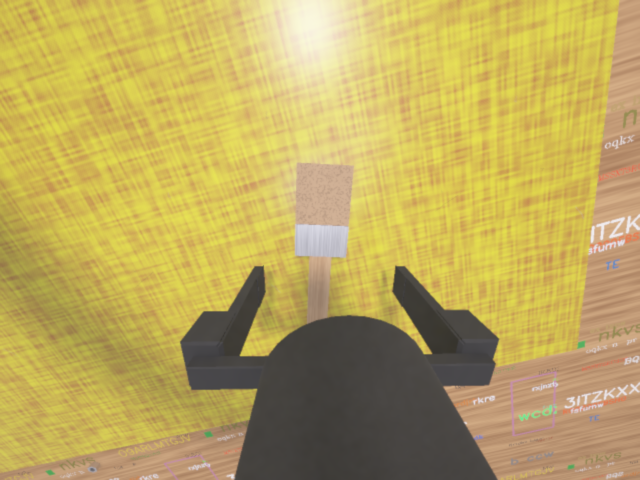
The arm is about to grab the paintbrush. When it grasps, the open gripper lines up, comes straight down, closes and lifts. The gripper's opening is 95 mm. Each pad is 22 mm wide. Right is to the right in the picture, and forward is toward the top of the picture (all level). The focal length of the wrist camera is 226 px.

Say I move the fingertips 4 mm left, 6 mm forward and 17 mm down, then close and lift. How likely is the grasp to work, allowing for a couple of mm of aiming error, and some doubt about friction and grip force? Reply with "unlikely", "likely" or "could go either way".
unlikely
